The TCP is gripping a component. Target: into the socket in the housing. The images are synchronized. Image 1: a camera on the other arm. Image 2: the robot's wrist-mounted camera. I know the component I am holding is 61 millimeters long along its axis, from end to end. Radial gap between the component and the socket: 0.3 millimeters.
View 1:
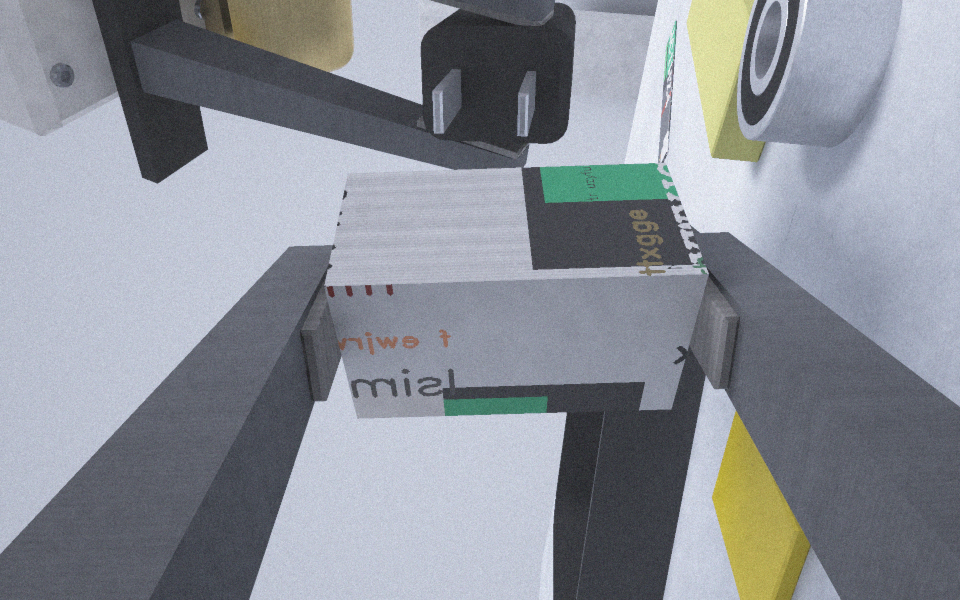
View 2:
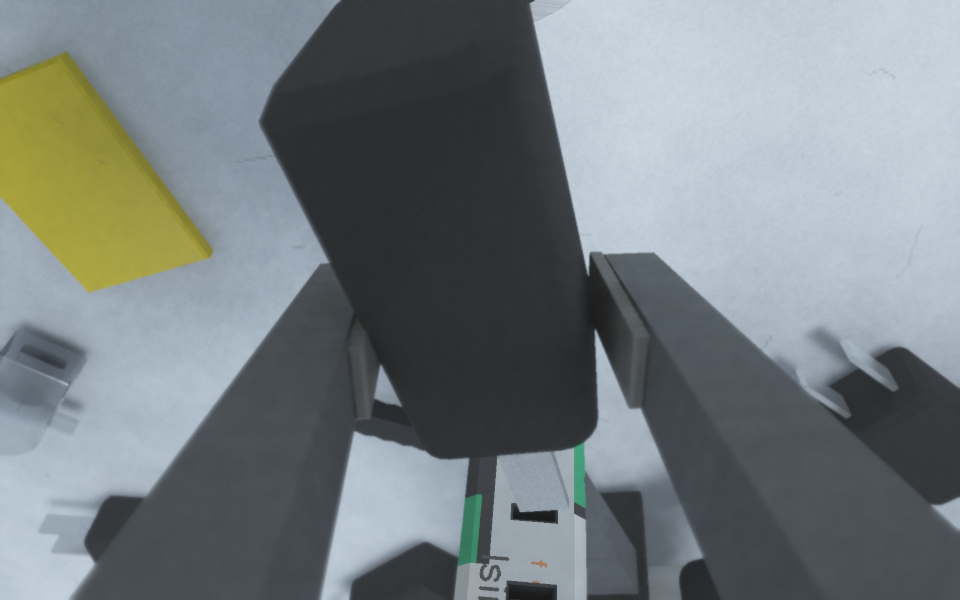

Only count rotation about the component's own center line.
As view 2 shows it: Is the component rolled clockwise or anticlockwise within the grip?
clockwise
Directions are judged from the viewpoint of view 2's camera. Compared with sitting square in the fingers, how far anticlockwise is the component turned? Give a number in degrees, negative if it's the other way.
-8
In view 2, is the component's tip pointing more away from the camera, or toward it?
away
